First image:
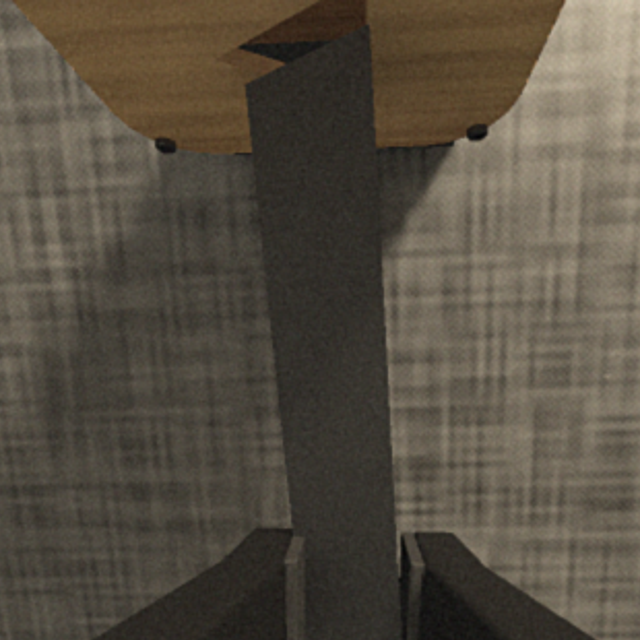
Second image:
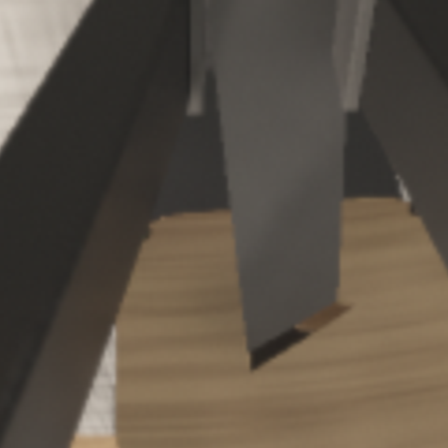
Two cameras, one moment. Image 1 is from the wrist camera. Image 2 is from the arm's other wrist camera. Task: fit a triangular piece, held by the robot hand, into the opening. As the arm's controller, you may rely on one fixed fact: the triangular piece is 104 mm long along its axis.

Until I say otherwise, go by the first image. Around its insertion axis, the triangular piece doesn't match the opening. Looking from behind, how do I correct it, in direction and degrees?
Counter-clockwise by 2.3°
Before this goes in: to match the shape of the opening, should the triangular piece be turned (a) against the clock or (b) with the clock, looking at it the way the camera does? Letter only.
a
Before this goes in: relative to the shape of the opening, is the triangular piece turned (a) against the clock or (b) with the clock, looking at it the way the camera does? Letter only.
b
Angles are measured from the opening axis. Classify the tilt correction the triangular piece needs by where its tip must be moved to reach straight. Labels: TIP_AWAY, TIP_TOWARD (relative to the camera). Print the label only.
TIP_AWAY
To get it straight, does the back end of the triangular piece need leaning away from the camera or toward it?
Toward the camera
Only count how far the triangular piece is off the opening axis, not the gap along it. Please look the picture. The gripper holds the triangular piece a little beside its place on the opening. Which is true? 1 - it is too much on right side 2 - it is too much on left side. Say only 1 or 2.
1
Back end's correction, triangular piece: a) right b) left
b
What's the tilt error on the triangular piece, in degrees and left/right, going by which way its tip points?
3.5° left
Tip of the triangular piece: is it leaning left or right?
Left.
